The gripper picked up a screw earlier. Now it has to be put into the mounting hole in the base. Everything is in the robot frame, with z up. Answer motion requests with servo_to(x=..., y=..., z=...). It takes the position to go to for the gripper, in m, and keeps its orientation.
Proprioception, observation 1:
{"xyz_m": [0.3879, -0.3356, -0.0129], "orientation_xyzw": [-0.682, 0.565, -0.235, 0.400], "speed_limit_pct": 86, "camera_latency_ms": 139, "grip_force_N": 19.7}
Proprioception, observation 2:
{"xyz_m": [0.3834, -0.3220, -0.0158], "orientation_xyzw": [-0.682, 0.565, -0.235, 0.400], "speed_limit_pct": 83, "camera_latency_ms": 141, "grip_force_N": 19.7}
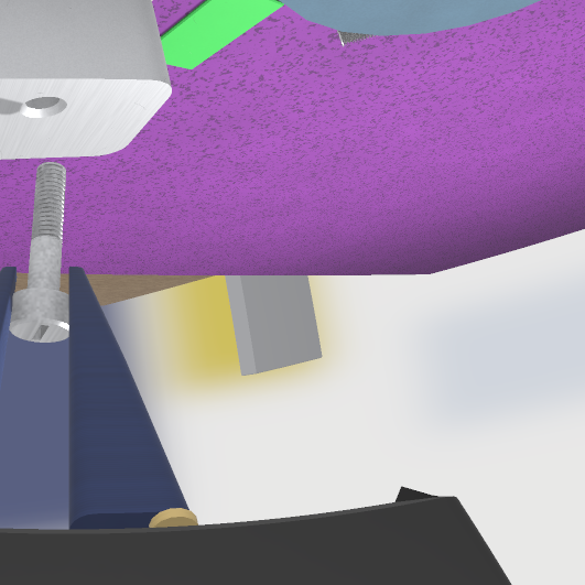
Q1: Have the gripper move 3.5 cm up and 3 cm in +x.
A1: servo_to(x=0.4134, y=-0.3220, z=0.0192)
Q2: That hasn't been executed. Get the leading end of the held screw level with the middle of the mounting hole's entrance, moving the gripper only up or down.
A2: servo_to(x=0.3834, y=-0.3220, z=-0.0327)
